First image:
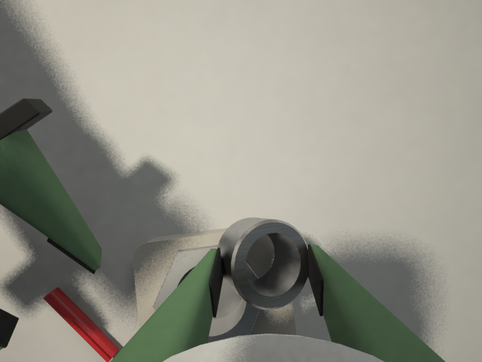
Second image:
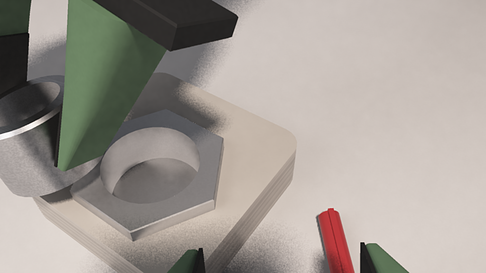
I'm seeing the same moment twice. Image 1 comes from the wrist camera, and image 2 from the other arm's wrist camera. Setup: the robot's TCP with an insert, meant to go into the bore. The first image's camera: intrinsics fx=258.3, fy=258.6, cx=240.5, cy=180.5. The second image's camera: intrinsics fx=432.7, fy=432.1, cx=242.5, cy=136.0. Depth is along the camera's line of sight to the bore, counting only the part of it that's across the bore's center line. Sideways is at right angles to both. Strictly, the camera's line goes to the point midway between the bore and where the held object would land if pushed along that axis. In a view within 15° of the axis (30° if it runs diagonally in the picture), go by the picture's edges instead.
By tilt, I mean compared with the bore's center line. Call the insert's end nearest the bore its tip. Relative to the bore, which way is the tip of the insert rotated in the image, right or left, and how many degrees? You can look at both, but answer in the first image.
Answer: Left, 16 degrees
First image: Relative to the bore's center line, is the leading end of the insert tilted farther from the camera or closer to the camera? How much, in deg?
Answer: Farther, 1 degree
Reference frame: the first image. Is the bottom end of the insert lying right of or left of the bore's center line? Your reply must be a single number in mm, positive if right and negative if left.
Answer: 21.5
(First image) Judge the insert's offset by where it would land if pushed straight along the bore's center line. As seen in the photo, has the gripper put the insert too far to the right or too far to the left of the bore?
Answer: It has put it too far to the right.
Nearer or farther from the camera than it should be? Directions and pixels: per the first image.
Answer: nearer
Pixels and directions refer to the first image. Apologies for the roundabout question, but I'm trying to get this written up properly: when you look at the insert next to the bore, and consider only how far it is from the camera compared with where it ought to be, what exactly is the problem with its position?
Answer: It's too close to the camera
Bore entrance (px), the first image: [210, 299]
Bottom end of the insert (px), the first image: [251, 254]
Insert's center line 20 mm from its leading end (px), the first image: [269, 262]
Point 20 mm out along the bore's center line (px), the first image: [207, 316]
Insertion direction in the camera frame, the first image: [-0.05, 0.07, 1.00]
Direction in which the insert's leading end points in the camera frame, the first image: [-0.33, 0.10, 0.94]
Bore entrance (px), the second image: [150, 162]
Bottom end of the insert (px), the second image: [58, 159]
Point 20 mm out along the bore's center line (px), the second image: [140, 124]
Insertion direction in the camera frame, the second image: [0.00, 0.68, 0.73]
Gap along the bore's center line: 6.4 mm
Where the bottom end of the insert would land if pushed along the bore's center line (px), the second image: [64, 171]
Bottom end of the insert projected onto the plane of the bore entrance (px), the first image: [250, 251]
